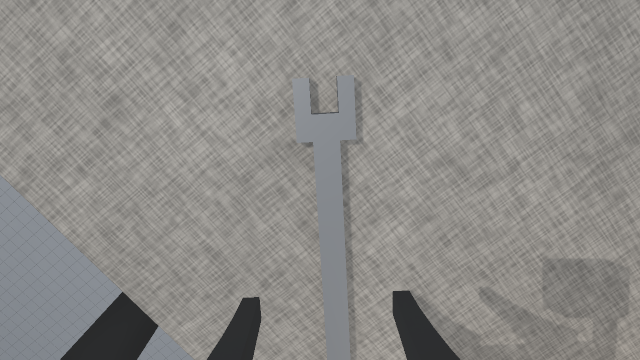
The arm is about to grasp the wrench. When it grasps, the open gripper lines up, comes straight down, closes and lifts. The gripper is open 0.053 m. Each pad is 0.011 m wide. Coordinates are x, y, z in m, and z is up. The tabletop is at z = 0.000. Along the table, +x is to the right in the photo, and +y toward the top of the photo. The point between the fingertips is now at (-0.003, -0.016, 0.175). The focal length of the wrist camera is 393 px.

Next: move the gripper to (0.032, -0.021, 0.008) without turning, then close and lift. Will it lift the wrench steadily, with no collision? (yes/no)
no

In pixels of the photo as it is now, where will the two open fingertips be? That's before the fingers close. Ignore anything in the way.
(332, 197) and (397, 194)

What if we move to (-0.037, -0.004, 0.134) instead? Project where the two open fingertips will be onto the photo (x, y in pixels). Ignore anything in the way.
(201, 239) and (308, 234)

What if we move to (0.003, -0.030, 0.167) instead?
(279, 326) and (402, 320)
